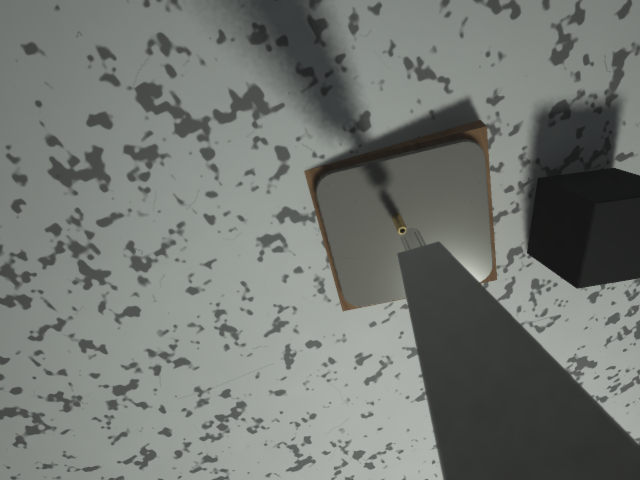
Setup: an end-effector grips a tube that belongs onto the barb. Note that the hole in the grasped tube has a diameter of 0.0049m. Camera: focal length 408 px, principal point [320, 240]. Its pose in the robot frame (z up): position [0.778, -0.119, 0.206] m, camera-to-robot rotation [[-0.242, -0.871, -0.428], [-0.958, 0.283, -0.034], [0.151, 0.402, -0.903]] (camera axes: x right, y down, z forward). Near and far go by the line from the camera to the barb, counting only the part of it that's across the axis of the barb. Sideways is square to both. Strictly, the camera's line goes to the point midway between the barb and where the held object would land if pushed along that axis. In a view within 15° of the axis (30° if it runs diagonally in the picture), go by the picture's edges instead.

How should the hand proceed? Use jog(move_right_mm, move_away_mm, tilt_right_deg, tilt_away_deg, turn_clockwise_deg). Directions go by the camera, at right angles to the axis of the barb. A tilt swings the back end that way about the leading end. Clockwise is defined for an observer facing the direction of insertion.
jog(-2.0, -0.3, 0, 0, 0)

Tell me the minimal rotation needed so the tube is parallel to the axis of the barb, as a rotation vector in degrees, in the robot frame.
[0, 0, 0]

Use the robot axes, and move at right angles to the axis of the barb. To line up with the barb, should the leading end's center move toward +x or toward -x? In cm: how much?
0.01 cm -x

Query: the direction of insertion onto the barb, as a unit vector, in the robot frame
[0.00, -0.16, -0.99]

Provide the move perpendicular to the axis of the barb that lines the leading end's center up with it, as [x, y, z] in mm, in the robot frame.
[-0.1, 2.0, -0.3]

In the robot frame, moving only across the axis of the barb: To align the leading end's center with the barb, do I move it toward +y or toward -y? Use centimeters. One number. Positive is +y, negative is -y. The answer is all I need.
0.20

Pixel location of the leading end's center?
[410, 236]

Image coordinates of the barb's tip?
[402, 230]

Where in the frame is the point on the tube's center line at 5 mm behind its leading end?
[413, 242]

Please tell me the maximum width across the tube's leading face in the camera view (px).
20

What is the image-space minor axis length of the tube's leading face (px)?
18

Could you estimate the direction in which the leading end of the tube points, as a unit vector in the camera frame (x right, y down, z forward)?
[0.00, -0.44, 0.90]

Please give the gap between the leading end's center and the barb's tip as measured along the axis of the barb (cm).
0.68

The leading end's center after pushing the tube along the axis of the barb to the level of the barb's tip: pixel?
[407, 229]
